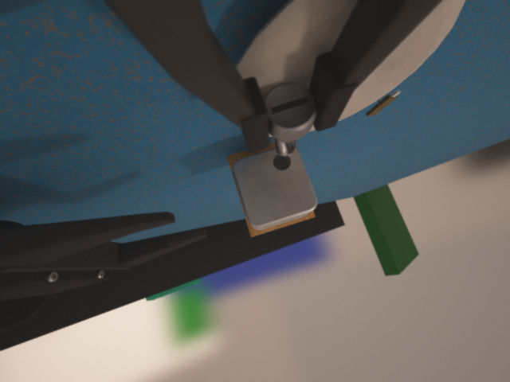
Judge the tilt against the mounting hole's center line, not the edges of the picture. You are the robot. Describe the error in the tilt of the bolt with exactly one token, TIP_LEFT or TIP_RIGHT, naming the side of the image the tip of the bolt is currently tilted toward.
TIP_RIGHT
